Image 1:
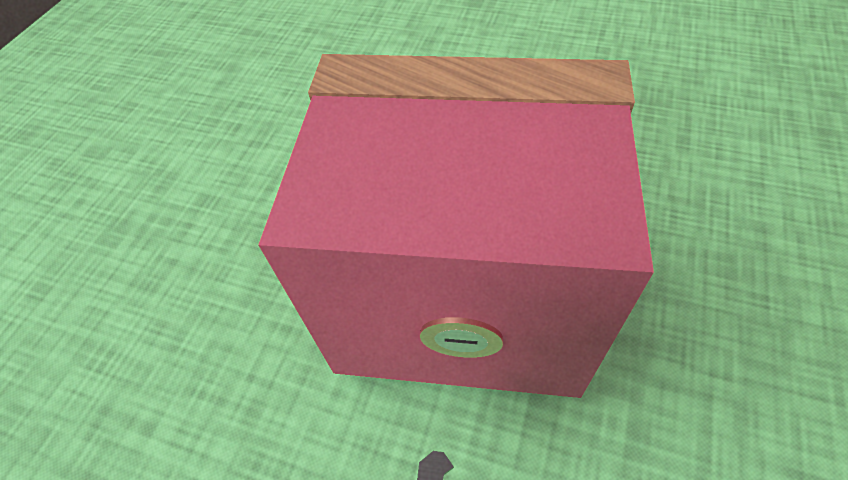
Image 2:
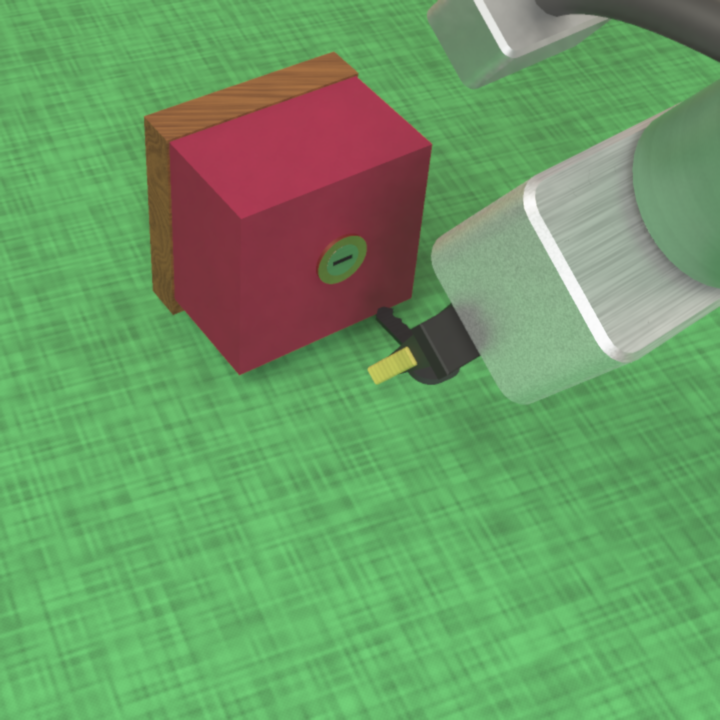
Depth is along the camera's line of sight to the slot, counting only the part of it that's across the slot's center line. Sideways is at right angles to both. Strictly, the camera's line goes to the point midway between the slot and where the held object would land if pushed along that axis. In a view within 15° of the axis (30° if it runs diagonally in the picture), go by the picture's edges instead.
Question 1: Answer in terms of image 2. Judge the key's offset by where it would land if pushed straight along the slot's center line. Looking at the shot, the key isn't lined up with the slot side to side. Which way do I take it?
Right

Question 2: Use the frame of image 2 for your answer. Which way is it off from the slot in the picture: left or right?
Left
